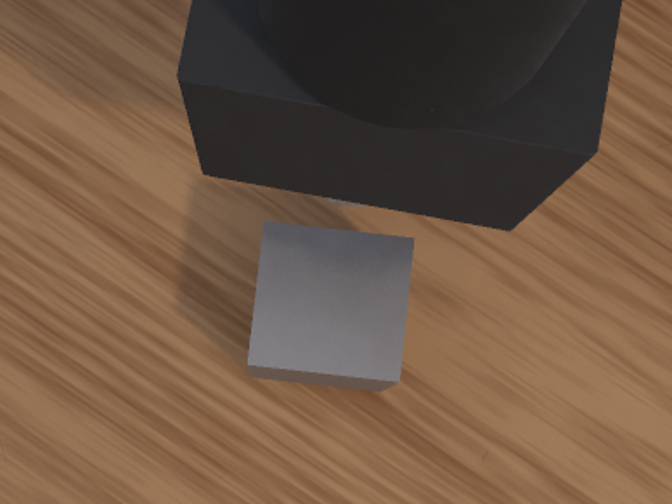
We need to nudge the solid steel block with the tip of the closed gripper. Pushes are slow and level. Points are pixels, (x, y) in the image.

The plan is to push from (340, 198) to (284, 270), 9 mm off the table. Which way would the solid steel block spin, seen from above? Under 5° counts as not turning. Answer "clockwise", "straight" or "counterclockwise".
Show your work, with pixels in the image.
In the image, it goes mostly down.
The center of mass is at (326, 313). Projected to the push's height, it's at (323, 319).
The push's line passes left of the center of mass.
Pushing down, left of the center of mass, turns it counterclockwise.
Answer: counterclockwise
